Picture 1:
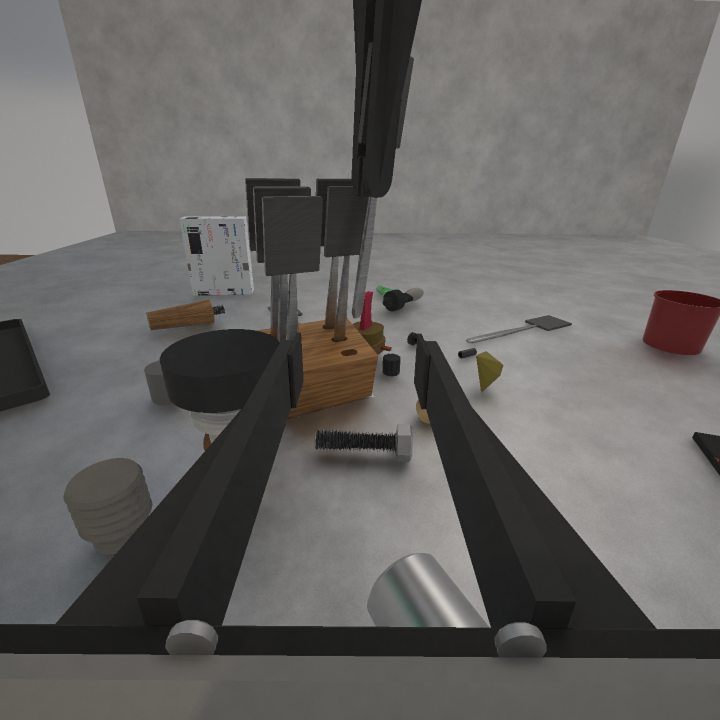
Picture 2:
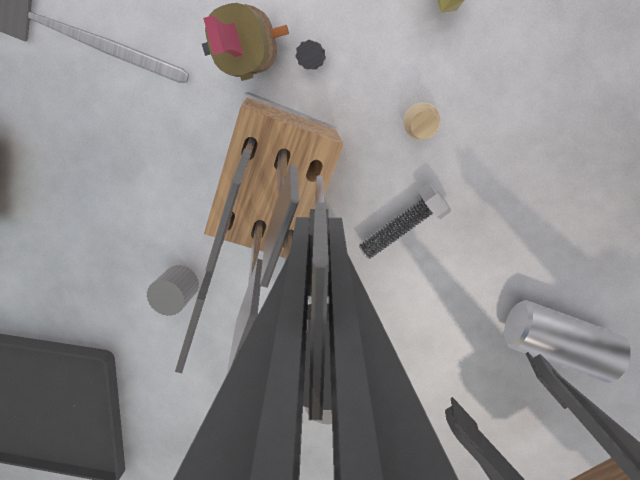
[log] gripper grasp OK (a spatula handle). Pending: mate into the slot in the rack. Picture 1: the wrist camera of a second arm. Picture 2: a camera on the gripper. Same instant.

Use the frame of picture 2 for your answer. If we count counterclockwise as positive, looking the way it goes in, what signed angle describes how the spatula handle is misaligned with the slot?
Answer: 18°
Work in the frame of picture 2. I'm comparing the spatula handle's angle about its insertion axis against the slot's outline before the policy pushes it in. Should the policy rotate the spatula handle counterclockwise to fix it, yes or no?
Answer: No.
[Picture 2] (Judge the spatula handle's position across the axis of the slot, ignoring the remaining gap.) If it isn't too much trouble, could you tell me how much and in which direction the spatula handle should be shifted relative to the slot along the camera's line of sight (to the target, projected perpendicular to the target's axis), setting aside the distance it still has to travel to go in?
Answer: 1.8 mm away from the camera
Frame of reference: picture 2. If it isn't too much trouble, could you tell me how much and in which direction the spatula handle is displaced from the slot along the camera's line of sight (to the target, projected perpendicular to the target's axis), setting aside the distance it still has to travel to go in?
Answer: 1.8 mm toward the camera
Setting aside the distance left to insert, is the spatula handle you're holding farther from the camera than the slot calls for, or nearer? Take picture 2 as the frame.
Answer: Nearer
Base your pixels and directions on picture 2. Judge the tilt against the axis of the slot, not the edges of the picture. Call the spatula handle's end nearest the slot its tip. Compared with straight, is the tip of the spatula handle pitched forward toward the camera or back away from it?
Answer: The tip is pitched back away from the camera.
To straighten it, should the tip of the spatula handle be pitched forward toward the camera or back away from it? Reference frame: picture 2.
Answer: The tip should be pitched forward toward the camera.
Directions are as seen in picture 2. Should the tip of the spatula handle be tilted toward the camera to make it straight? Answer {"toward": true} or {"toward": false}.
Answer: {"toward": true}
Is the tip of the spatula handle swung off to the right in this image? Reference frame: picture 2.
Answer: Yes.
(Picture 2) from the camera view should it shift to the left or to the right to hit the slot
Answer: to the left
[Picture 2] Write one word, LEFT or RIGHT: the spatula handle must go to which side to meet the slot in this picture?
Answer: LEFT
